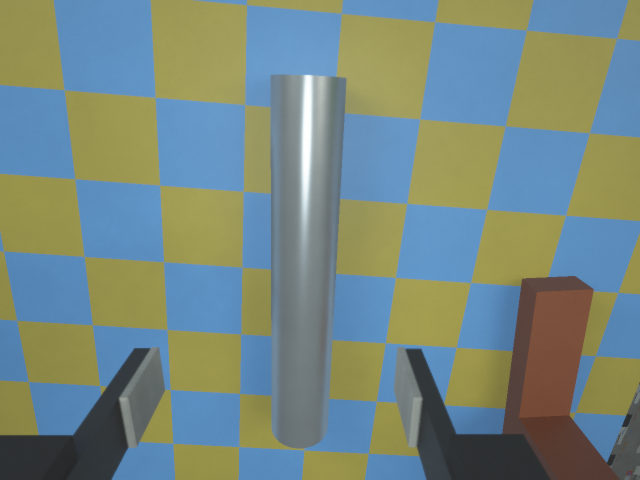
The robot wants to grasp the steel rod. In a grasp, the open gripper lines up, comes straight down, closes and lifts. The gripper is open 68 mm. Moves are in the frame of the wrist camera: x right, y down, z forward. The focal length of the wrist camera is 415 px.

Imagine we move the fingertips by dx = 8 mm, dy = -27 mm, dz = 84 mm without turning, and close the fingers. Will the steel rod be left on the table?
No

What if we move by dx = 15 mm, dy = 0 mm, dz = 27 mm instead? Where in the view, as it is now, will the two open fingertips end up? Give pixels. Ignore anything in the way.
(232, 345) and (422, 345)

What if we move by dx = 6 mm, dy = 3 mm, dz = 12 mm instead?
(196, 365) and (407, 365)

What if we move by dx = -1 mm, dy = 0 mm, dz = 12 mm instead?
(172, 356) and (383, 356)

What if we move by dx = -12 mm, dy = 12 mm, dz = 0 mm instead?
(121, 410) and (354, 410)

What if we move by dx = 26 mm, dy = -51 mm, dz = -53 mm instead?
(199, 160) and (606, 163)

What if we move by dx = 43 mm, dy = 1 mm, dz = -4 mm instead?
(308, 375) and (546, 376)
